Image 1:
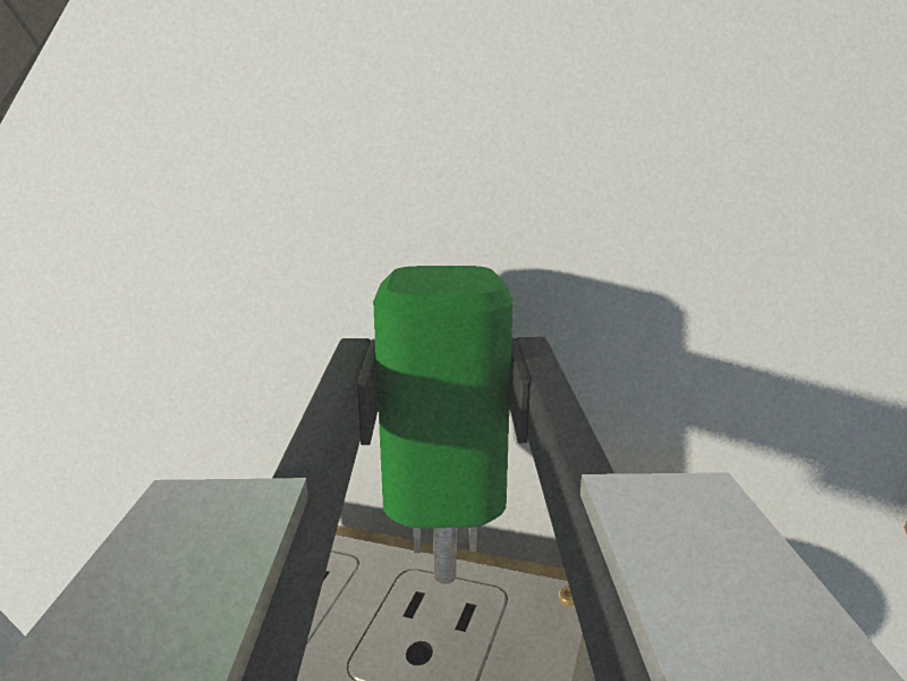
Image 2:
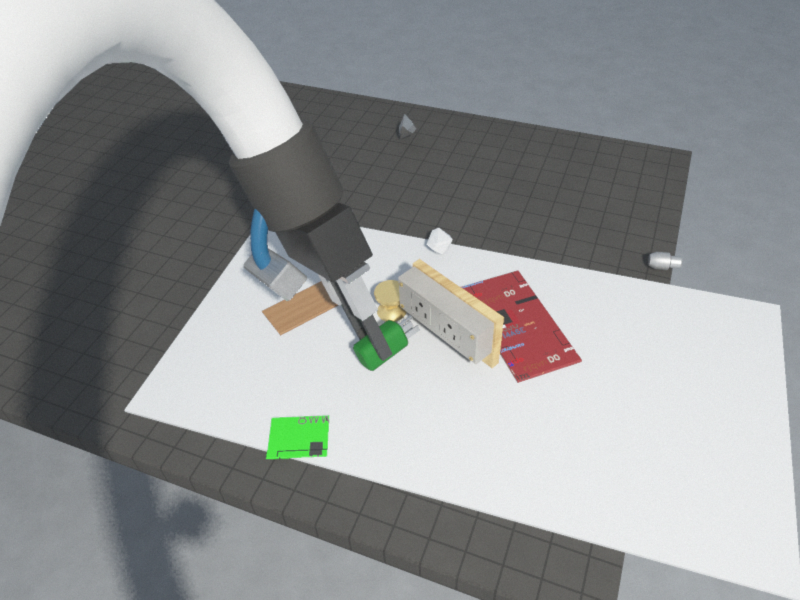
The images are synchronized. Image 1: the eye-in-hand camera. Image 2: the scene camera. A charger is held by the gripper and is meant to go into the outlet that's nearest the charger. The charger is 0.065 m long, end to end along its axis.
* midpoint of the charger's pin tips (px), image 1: [445, 559]
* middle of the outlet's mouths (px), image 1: [430, 629]
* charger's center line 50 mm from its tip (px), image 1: [443, 350]
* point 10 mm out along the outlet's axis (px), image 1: [423, 596]
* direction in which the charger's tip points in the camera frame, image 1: [0.00, 0.94, 0.33]
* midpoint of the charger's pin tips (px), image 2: [413, 321]
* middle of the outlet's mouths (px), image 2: [420, 308]
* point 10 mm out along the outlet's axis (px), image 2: [413, 314]
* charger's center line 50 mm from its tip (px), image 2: [373, 350]
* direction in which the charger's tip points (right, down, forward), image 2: [0.78, -0.55, 0.30]
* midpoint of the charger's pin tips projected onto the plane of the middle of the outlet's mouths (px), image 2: [420, 316]
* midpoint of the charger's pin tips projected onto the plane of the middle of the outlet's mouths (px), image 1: [451, 591]
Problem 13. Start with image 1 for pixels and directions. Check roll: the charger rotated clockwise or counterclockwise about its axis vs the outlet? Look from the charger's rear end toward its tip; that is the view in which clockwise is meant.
counterclockwise
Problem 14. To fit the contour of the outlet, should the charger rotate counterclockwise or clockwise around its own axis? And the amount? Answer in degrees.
clockwise, 23.1 degrees
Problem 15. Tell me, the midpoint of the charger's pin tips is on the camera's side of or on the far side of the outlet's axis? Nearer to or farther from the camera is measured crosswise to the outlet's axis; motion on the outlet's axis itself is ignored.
far side
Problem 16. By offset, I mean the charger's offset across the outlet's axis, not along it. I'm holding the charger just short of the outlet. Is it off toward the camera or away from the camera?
It's off away from the camera.
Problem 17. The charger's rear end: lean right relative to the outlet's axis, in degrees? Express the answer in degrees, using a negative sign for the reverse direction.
+8.2
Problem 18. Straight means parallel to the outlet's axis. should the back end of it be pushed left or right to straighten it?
left
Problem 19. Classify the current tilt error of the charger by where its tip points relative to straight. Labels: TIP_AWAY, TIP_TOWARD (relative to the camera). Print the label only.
TIP_TOWARD
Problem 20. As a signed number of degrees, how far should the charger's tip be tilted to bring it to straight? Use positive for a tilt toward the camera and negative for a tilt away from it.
-4.3°
